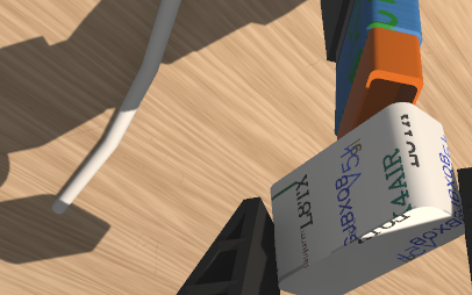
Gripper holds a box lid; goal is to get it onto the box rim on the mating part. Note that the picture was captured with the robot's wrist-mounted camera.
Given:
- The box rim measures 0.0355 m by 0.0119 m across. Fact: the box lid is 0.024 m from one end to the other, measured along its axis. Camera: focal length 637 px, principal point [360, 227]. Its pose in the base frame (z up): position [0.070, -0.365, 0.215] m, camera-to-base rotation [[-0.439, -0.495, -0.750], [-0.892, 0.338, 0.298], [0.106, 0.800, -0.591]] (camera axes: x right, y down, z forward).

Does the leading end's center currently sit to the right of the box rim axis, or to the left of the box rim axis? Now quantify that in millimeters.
5.3 mm left
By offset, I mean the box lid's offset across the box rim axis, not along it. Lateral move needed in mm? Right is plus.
5.3 mm
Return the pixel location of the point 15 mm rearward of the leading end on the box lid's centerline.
[363, 220]
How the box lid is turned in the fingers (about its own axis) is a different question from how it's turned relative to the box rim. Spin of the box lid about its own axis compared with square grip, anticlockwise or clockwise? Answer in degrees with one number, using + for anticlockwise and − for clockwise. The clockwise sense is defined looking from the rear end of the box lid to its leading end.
31
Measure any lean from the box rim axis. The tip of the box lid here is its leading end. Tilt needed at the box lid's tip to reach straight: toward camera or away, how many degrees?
Away, 9°
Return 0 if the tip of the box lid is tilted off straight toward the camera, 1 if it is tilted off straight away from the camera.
0
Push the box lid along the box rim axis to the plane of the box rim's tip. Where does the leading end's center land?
[353, 118]
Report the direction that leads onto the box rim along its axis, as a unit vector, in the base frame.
[-0.07, -0.08, -0.99]
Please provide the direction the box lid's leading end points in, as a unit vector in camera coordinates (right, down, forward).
[-0.14, -0.86, 0.48]
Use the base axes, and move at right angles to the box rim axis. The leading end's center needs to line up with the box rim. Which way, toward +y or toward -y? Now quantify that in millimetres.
2.6 mm -y
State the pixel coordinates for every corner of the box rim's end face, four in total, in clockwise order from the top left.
[371, 68], [425, 79], [380, 187], [334, 179]
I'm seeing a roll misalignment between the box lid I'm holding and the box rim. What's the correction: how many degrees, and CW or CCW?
33° CCW
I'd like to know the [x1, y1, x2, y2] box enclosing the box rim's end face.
[334, 68, 425, 187]
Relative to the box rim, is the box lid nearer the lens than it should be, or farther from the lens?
Nearer
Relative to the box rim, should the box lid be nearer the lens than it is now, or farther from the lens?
Farther
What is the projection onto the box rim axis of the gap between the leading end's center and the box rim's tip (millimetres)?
13.3
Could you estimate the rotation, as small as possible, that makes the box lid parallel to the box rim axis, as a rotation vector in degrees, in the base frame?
[-3, 11, -1]
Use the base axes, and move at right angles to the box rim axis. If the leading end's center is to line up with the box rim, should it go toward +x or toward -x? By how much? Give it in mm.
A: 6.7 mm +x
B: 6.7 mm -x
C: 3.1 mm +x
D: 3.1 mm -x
B
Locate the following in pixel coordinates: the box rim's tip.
[376, 133]
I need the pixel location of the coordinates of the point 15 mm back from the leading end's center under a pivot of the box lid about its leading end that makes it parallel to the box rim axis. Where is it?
[352, 215]
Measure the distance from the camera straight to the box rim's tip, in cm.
15.0 cm
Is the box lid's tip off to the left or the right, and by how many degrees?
The left, 8°
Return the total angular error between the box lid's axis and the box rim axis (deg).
12
